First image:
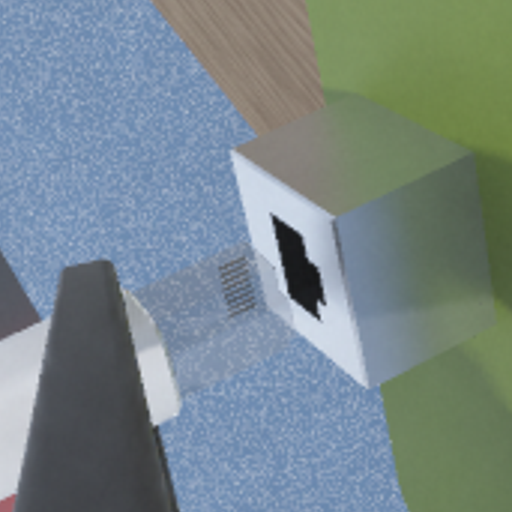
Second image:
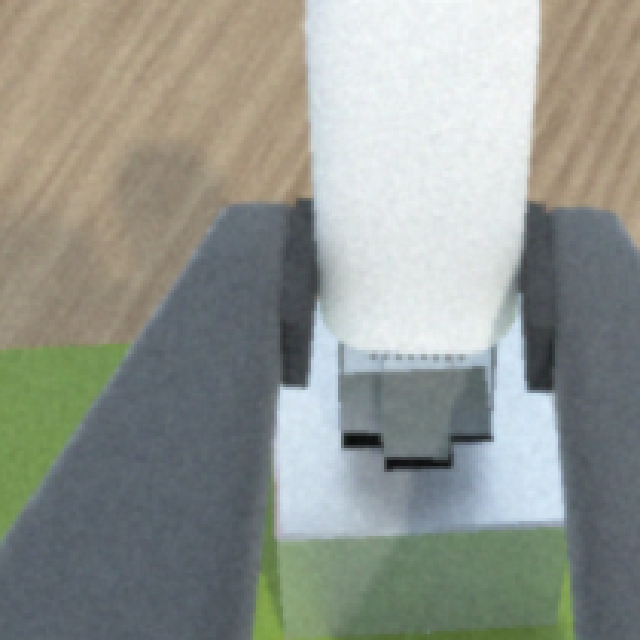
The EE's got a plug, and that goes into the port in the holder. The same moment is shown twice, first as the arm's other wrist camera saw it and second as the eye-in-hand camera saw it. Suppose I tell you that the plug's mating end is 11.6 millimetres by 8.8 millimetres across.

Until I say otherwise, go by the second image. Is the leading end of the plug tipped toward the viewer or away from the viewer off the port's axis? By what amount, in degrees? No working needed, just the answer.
Toward, 1°
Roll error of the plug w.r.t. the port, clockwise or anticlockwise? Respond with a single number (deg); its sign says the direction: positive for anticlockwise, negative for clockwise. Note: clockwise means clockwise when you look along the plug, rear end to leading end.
-5
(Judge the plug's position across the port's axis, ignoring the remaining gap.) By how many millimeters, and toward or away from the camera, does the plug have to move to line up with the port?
2.2 mm away from the camera.
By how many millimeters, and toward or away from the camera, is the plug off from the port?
2.2 mm toward the camera.
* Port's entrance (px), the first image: (295, 267)
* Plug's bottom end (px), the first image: (268, 293)
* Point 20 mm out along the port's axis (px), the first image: (144, 340)
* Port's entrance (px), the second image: (414, 407)
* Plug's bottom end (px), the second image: (416, 398)
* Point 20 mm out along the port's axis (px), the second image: (417, 263)
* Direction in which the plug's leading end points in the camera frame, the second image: [0.01, 0.65, 0.76]
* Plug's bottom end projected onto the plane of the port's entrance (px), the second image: (416, 430)
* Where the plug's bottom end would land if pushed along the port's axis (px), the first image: (305, 275)
